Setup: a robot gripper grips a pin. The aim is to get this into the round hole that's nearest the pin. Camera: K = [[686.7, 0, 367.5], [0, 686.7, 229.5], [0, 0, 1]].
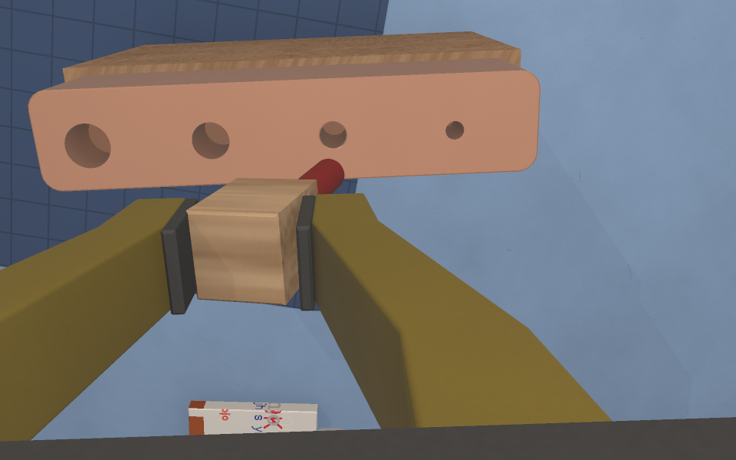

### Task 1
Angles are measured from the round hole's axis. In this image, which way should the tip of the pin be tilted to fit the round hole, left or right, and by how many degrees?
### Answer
Left, 14 degrees

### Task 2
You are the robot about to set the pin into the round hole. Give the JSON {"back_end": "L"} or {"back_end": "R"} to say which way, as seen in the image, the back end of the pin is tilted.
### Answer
{"back_end": "L"}

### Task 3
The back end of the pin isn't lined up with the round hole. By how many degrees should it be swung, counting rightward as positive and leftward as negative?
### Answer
+14°
